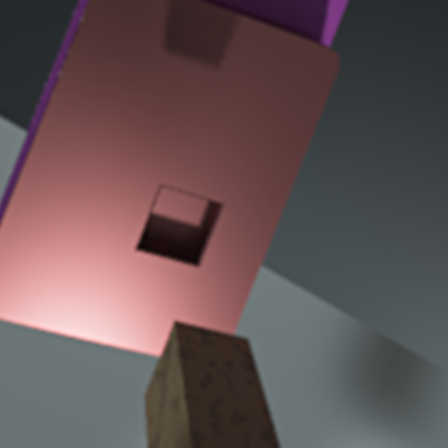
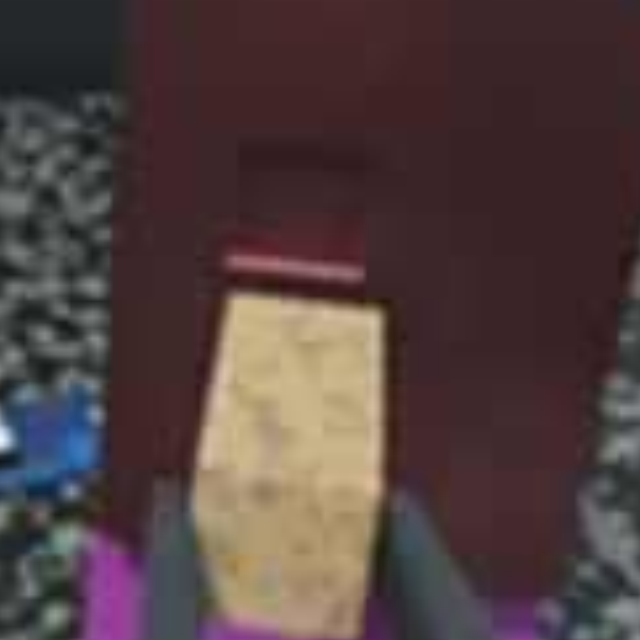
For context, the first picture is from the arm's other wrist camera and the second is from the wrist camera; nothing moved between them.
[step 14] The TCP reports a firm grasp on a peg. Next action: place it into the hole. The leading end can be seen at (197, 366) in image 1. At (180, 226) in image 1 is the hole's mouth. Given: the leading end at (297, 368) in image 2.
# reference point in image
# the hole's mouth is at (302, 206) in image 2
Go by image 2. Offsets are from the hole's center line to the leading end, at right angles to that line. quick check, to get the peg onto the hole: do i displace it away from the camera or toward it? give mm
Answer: away from the camera, 1 mm
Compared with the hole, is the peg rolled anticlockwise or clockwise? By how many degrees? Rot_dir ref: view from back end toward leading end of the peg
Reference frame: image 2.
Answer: 0°
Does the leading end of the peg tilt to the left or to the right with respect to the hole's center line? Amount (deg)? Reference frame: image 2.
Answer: 0°
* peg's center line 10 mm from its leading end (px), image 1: (205, 413)
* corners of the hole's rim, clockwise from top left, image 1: (161, 187), (222, 205), (198, 265), (137, 248)
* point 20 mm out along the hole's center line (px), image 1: (189, 275)
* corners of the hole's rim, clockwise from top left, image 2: (243, 137), (377, 151), (359, 273), (230, 259)
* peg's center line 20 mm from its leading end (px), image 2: (285, 473)
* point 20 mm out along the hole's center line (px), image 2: (294, 271)
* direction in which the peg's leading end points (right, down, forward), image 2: [0.20, -0.47, 0.86]
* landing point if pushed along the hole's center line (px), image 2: (314, 200)
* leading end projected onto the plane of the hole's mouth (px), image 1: (173, 229)
